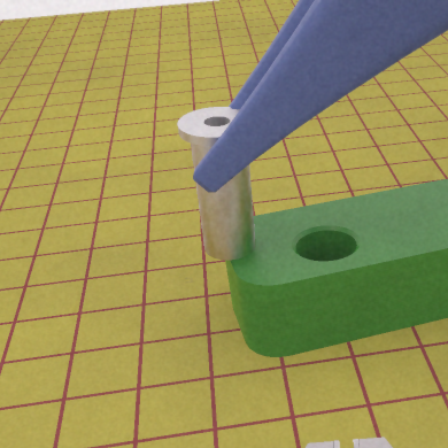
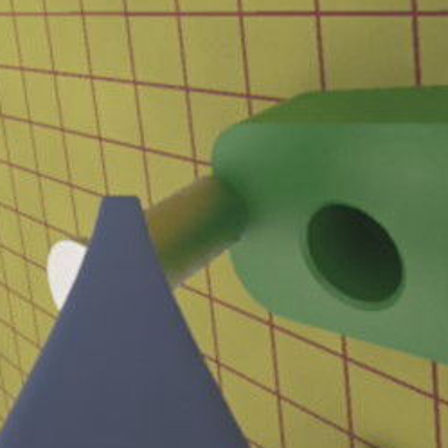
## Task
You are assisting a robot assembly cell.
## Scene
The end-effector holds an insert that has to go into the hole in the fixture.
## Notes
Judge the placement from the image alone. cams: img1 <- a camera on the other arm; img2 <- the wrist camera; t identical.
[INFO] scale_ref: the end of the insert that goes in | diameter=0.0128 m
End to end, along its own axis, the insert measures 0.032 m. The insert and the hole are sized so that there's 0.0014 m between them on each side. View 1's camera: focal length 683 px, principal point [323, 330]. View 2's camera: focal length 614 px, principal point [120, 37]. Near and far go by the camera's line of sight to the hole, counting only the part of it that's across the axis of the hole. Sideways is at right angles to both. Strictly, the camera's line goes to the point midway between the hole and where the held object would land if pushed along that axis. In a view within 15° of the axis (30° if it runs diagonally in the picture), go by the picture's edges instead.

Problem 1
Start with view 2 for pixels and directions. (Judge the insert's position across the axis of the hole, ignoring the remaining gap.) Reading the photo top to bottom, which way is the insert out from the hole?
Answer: Toward the top
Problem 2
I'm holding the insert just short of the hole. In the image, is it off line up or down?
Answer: up
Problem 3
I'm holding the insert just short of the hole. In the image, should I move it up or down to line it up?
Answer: down
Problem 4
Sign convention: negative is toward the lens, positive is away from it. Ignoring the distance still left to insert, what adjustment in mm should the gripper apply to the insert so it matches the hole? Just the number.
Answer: -16.8
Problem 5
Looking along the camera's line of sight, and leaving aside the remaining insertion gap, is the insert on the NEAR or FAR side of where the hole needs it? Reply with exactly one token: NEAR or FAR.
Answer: FAR
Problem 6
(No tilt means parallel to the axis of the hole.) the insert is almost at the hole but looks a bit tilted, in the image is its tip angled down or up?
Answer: its tip is angled up.
